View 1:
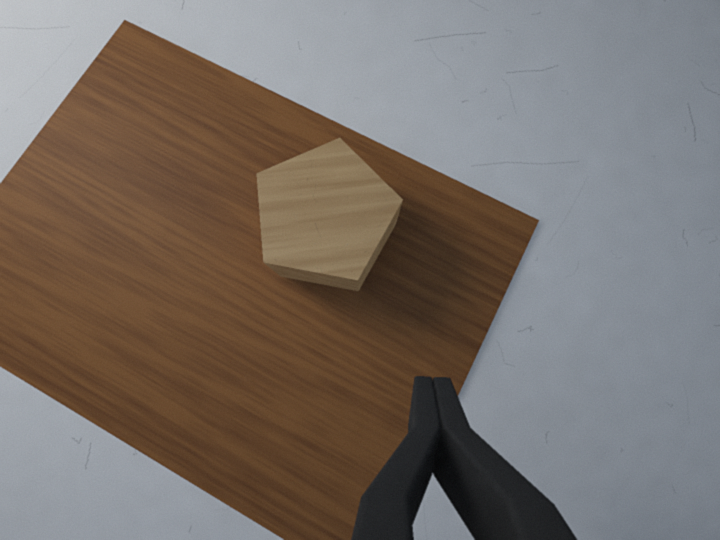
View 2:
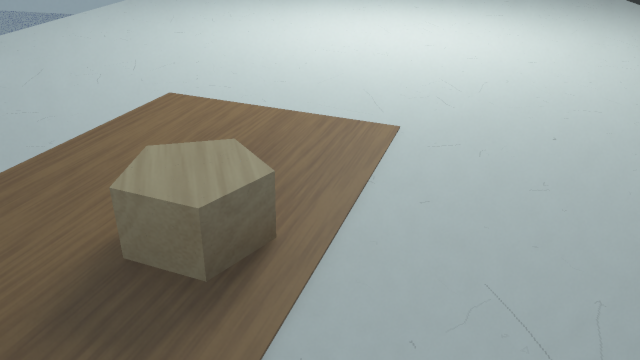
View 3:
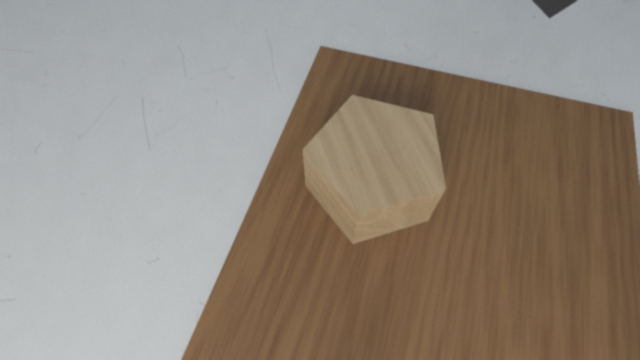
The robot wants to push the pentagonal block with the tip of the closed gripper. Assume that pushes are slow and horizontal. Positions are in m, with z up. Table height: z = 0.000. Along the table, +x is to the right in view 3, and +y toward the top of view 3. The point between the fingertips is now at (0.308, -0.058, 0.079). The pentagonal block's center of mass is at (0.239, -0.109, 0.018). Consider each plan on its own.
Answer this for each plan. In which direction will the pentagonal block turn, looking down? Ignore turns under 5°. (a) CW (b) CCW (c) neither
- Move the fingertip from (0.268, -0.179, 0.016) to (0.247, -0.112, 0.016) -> b
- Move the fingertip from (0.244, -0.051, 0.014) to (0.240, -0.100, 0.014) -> c
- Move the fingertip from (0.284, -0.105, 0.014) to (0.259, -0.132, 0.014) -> a
